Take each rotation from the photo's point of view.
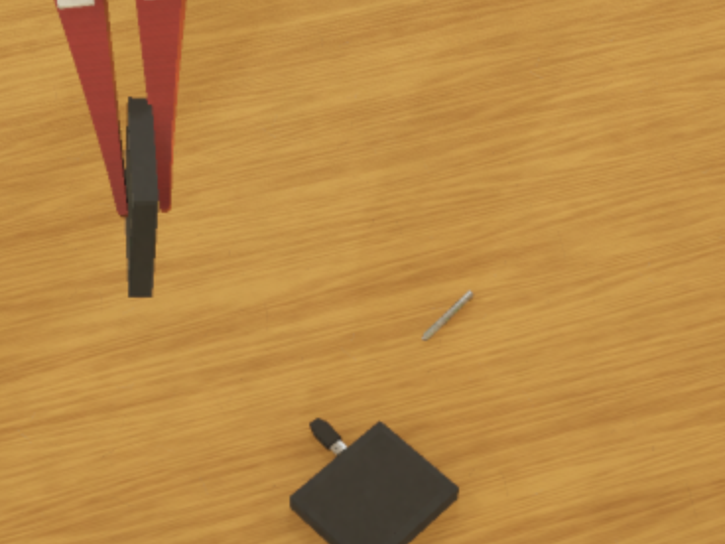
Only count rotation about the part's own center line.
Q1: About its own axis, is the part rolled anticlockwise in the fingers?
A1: no
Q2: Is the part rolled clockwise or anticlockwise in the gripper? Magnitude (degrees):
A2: clockwise, 10 deg
